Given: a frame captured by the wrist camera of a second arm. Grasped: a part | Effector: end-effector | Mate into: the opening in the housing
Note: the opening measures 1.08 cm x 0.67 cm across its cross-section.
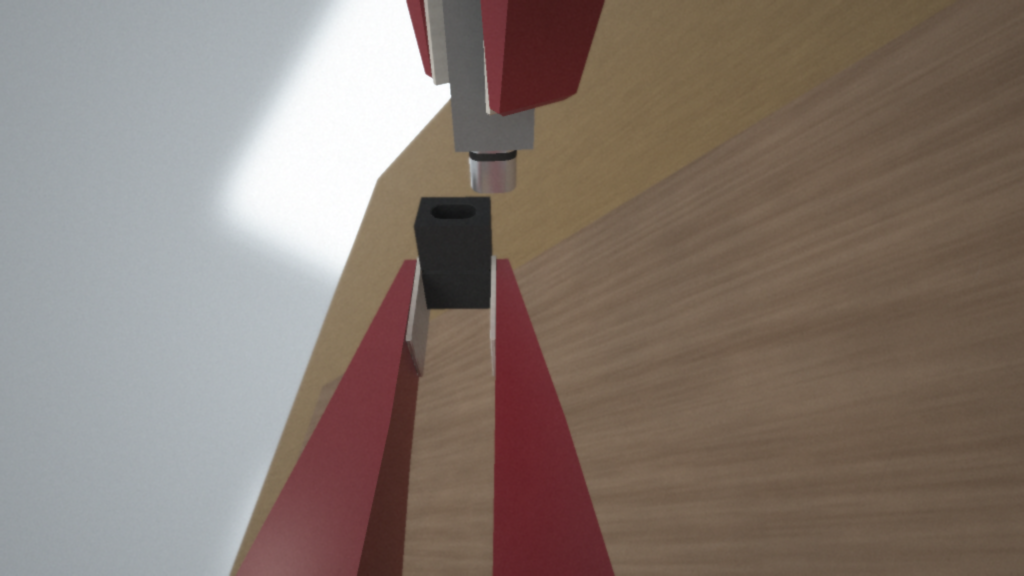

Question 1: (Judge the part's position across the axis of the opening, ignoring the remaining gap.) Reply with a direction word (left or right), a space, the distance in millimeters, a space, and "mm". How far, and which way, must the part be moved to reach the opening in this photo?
left 10 mm

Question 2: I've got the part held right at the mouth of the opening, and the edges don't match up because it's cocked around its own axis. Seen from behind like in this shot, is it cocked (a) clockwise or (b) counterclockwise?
b

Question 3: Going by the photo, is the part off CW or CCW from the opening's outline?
It's off 4° CCW.

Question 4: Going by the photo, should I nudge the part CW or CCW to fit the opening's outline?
Nudge it 4° CW.

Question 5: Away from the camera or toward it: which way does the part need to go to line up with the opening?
away

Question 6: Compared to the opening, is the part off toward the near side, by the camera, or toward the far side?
Toward the near side, 2 mm.

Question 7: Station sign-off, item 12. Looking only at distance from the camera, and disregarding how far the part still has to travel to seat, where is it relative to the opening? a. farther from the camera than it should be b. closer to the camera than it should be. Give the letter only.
b

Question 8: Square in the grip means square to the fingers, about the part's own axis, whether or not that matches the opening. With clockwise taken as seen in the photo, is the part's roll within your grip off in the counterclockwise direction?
No

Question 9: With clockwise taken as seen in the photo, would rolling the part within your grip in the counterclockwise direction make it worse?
No
